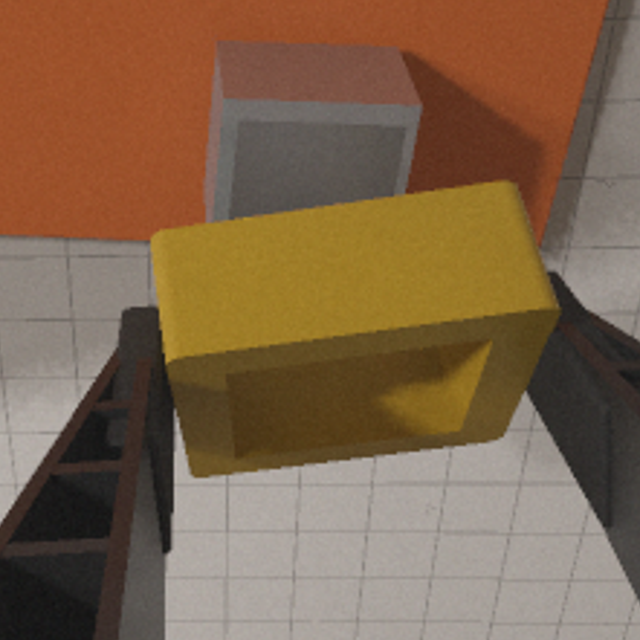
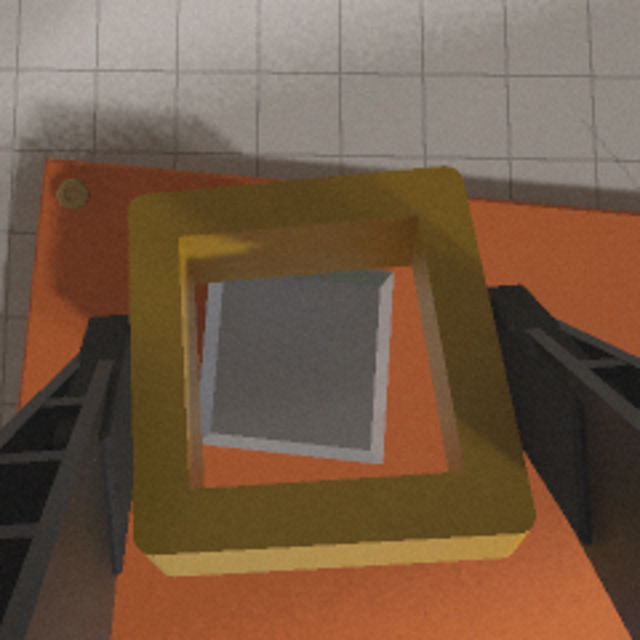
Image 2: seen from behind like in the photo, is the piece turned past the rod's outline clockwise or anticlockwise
anticlockwise
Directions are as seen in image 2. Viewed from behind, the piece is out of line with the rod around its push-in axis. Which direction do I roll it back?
Clockwise
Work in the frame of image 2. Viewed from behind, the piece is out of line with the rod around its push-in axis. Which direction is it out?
Counterclockwise
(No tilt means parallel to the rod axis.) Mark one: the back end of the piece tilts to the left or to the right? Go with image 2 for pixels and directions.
left
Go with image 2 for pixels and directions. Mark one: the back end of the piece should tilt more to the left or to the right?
right
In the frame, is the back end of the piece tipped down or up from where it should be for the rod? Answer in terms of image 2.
up
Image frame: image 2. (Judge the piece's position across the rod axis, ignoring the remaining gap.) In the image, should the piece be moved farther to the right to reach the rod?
No
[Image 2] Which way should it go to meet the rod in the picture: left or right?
Left
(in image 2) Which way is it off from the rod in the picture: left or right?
Right
